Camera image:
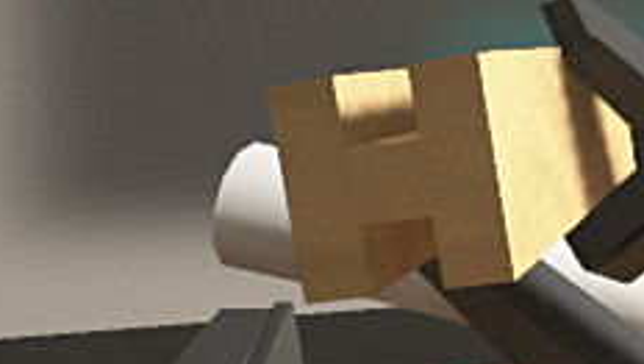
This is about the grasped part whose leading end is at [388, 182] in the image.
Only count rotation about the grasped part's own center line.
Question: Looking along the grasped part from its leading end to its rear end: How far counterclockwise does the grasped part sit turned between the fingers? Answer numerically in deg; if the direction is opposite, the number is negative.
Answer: -31
